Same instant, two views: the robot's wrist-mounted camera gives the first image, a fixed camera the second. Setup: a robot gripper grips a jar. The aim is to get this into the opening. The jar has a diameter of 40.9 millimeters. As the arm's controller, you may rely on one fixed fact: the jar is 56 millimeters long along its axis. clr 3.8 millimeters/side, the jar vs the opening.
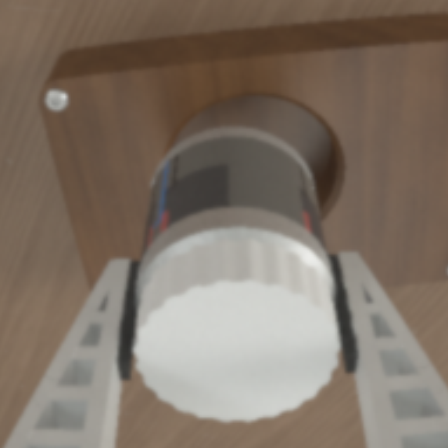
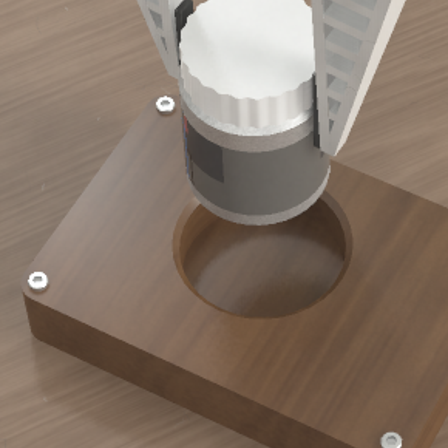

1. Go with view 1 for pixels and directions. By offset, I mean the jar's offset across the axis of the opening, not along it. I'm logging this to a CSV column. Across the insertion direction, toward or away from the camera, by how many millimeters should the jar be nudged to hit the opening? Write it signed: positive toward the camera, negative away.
-8.2
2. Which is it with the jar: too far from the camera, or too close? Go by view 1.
Too close to the camera, 8.2 mm.
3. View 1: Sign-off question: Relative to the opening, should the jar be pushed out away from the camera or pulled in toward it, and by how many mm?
Out away from the camera, 8.2 mm
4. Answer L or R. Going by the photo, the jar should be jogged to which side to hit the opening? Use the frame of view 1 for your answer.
R
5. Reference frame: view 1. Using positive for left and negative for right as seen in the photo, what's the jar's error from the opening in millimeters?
+6.0 mm
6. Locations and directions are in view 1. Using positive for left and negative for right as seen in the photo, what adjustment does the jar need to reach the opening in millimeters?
-6.0 mm
